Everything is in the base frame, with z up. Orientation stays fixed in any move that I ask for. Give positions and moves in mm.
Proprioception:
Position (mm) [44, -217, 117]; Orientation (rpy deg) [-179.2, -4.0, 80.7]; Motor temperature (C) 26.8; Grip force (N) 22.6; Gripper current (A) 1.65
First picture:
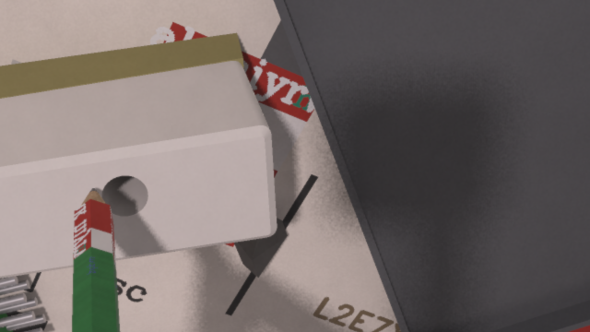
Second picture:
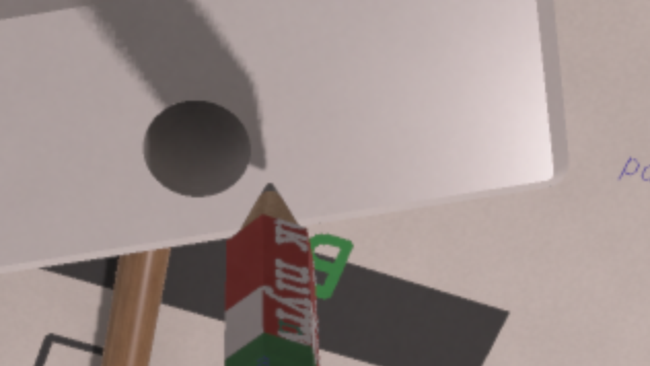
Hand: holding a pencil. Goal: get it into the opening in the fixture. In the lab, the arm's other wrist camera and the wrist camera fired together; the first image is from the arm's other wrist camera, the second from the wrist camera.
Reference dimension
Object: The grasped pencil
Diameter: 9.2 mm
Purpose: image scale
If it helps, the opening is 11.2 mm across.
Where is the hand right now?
[44, -217, 117]
